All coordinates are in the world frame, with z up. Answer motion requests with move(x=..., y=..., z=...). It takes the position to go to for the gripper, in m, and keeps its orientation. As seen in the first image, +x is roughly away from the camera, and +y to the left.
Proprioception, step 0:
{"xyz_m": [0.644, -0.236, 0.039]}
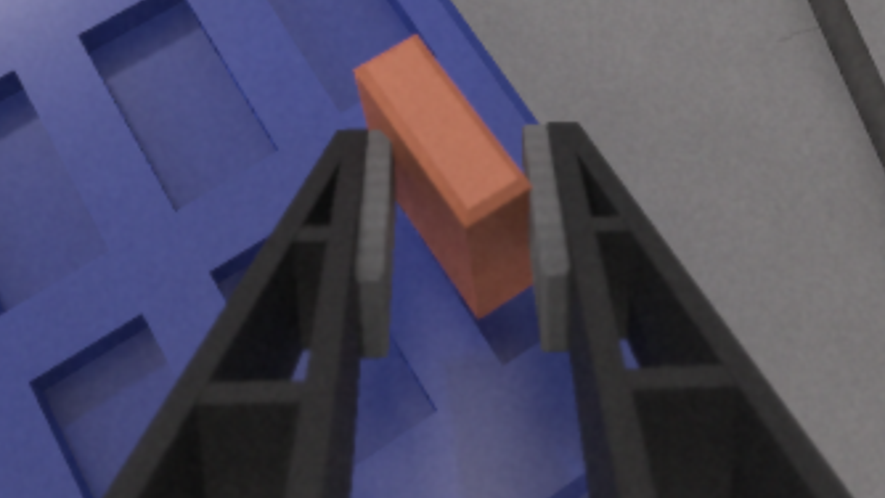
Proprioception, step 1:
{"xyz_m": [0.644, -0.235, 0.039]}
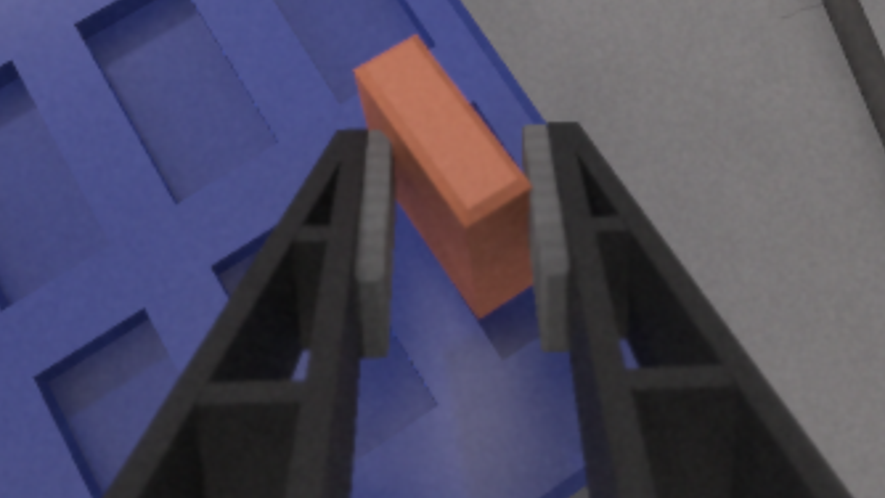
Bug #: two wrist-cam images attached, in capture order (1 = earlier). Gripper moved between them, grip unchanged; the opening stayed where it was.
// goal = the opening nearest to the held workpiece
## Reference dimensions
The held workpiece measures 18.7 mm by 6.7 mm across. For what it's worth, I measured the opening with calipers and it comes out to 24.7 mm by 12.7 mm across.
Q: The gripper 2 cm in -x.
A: move(x=0.624, y=-0.235, z=0.039)
